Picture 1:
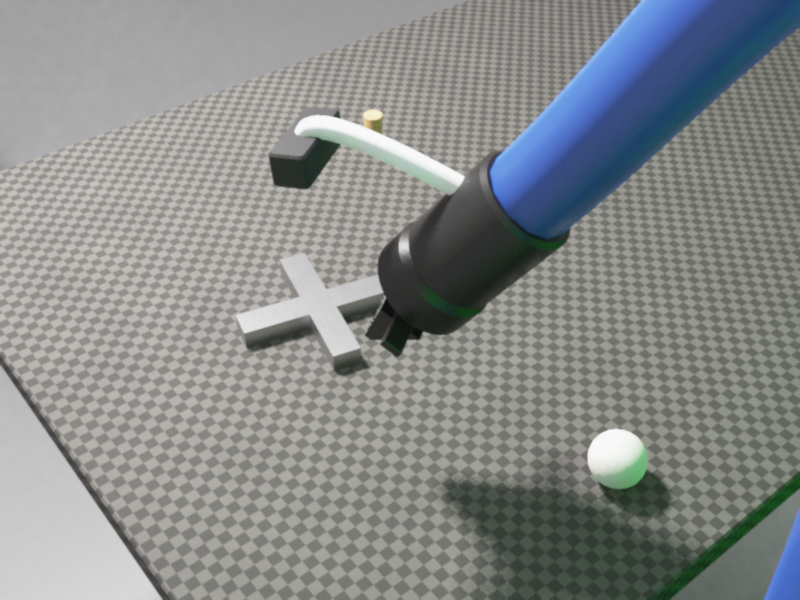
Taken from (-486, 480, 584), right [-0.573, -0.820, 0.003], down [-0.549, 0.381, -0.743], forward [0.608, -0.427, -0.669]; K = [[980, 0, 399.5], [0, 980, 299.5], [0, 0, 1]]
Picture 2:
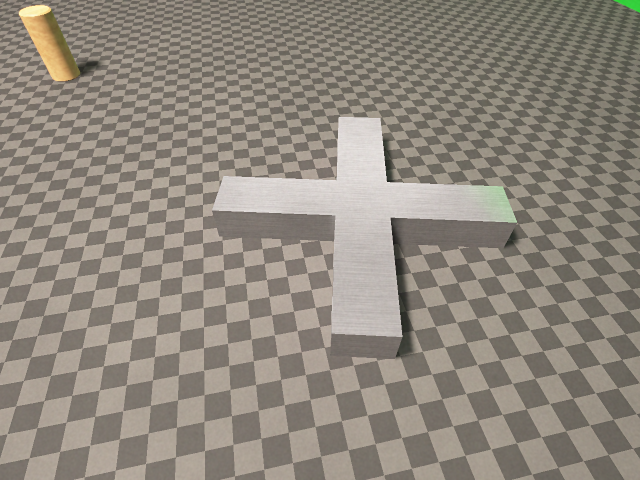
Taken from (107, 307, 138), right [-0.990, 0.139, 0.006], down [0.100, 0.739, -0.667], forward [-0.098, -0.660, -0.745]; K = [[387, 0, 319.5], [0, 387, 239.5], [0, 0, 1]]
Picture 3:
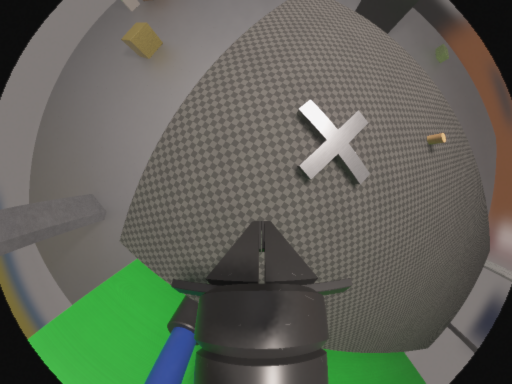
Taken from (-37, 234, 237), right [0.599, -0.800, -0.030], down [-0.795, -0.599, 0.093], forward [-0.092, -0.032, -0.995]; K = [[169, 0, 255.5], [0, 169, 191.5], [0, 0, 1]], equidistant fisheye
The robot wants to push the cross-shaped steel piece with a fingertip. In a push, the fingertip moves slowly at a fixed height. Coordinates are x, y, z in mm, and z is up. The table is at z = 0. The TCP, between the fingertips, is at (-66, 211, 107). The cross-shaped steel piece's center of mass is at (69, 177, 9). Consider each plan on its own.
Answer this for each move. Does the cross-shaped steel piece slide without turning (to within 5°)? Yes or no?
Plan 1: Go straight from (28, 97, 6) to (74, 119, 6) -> No
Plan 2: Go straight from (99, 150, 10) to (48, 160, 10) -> No
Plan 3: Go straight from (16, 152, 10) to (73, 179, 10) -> Yes
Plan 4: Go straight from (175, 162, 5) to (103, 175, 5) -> Yes
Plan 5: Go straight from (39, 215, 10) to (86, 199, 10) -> No
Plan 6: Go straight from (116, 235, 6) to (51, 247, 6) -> No
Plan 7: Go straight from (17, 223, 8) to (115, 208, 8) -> No
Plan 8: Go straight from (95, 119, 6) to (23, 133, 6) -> No
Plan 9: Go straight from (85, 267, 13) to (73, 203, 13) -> Yes
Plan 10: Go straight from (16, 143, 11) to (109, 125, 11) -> No
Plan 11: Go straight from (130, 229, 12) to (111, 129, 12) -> No
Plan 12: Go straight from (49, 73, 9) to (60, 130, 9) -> Yes
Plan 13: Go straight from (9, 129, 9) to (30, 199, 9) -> No
